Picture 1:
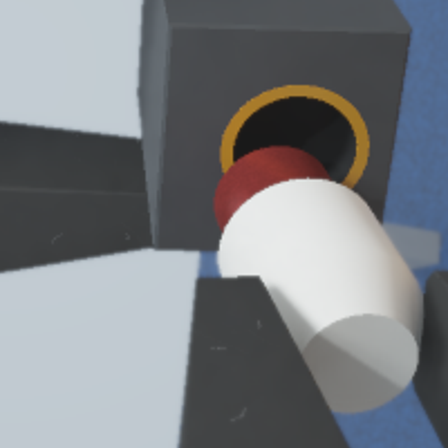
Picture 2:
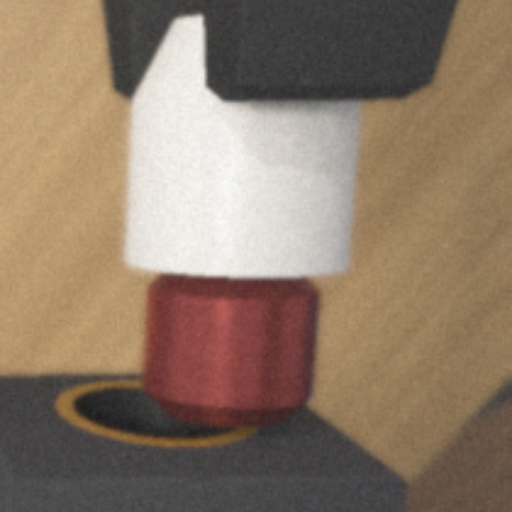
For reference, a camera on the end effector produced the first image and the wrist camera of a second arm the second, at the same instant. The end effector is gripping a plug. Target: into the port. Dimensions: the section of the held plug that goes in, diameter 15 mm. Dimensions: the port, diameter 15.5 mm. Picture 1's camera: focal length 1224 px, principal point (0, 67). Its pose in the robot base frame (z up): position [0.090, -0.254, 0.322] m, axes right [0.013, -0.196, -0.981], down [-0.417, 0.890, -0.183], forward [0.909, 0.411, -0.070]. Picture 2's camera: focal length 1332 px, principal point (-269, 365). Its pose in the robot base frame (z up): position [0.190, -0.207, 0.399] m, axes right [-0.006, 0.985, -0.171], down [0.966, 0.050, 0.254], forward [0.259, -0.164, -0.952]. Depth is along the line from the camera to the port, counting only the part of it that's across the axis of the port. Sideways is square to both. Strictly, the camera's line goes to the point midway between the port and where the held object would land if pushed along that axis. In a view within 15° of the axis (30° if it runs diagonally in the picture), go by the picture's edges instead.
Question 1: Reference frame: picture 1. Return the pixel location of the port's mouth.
(294, 151)
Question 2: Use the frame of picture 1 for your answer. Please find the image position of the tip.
(268, 190)
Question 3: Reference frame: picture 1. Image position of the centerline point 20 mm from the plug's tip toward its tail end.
(313, 278)
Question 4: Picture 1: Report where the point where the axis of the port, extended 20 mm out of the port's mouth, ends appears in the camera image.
(323, 235)
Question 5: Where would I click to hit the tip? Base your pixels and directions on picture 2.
(224, 414)
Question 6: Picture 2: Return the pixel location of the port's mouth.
(155, 411)
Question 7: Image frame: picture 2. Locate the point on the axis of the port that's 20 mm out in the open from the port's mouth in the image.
(176, 202)
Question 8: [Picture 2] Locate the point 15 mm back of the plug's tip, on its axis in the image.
(234, 252)
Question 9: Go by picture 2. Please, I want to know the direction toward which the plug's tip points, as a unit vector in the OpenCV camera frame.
[0.01, 0.98, 0.19]
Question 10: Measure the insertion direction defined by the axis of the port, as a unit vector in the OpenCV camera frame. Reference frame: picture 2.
[0.00, 0.95, 0.30]
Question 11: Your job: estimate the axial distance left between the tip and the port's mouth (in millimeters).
0.7
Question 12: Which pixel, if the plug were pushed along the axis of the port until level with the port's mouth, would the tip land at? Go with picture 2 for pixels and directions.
(223, 421)
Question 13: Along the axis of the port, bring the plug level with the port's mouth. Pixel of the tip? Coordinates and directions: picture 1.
(267, 187)
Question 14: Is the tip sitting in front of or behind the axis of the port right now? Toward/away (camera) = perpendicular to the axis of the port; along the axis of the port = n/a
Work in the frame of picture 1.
Behind
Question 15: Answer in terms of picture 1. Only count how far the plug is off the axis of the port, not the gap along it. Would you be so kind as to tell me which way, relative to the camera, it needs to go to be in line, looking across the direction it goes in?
Toward the camera
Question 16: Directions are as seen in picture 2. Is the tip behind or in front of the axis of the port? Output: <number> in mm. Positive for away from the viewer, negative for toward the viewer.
-0.8
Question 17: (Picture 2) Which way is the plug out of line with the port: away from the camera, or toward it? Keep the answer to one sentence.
It is out of line toward the camera.
